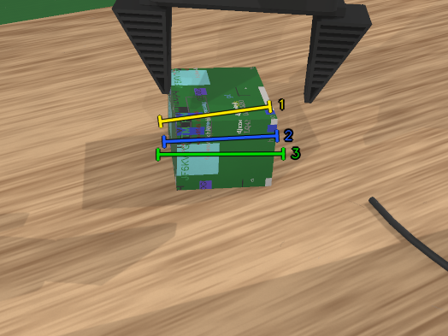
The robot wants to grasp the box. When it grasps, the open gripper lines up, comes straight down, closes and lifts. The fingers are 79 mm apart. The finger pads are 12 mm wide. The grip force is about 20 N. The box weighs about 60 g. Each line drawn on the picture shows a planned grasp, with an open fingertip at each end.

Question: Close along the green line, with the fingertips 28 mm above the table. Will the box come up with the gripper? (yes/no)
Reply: yes
